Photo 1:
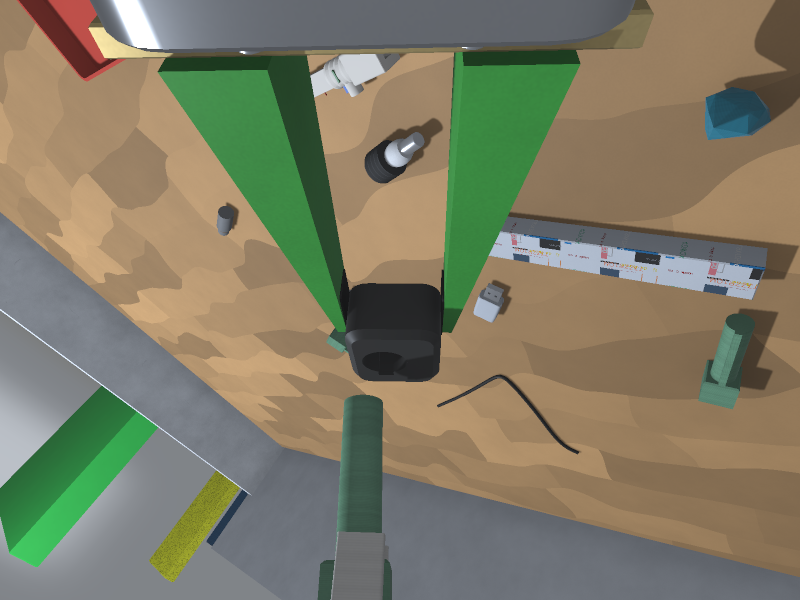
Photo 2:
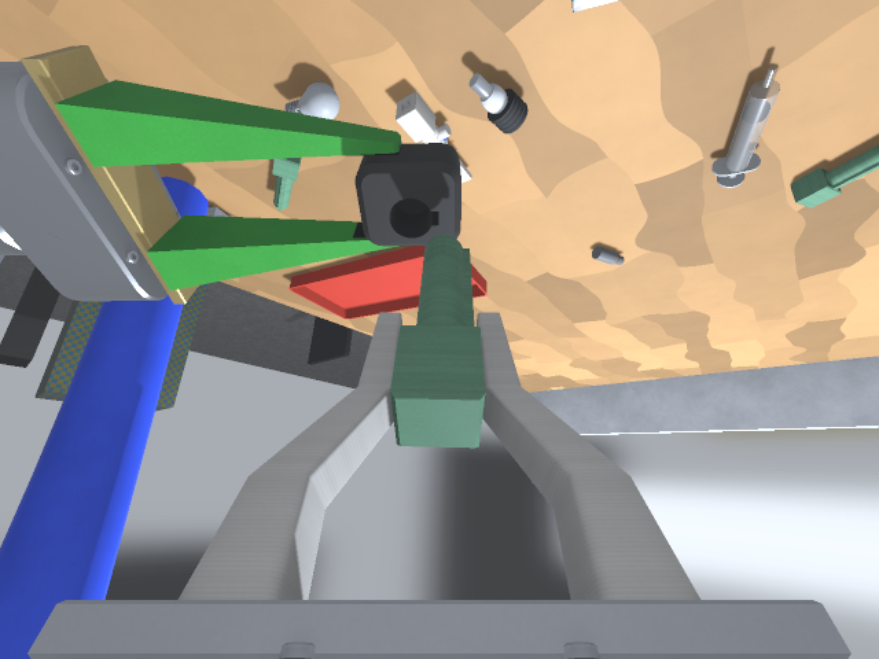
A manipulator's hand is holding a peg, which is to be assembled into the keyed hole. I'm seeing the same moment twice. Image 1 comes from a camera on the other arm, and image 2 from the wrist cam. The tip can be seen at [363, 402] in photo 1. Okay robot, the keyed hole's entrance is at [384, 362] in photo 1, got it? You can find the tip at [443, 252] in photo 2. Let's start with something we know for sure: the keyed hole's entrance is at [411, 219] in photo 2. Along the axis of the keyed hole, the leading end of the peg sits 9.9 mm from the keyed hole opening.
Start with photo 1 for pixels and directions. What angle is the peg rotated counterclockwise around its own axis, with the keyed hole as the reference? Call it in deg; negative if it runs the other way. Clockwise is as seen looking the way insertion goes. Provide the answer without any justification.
-1
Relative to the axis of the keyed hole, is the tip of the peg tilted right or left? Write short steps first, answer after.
Tip at [363, 402]
30 mm back along its center line: [360, 493]
If it were straight, that would be at [356, 494]
The difference has a component of 4.2 px right
At about 3.23 px/mm, that's 4.2 / 3.23 = 1.3 mm
Its tail end leans asin(1.3 / 30) = 2° that way, so its tip points left
Answer: left
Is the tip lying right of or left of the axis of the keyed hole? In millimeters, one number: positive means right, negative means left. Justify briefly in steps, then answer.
Tip at [363, 402], keyed hole at [384, 362]
Gap along the axis ≈ 9.9 mm
Pushed straight in, it lands at [365, 376]
Its miss has a component of 18.0 px left
Scale that way ≈ 2.89 px/mm
Offset = 18.0 / 2.89 = 6.2 mm
Answer: -6.2
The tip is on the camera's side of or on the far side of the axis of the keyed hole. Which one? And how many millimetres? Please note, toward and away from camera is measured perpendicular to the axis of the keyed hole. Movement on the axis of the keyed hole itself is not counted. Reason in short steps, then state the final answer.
Photo 1: tip at [363, 402], keyed hole at [384, 362]
Photo 2: tip at [443, 252], keyed hole at [411, 219]
Let g be the gap along the axis, d the offset away from photo 1's camera, and s the offset to the right in photo 1
s ≈ -6.2 mm
In photo 1 it looks 14.2 mm out along the axis: 0.9 g + 0.44 d + 0.01 s = 14.2
In photo 2 it looks 12.4 mm across the axis (right is positive): 1.0 d - 0.06 s = 12.4
Solving: g = 10.0 mm, d = 12.0 mm
Answer: far side, 12.0 mm
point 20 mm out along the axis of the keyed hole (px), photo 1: [381, 420]
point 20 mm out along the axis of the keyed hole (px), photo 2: [407, 250]
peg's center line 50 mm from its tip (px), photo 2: [440, 354]
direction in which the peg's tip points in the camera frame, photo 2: [0.03, -0.66, 0.75]
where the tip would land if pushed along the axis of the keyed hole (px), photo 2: [443, 237]
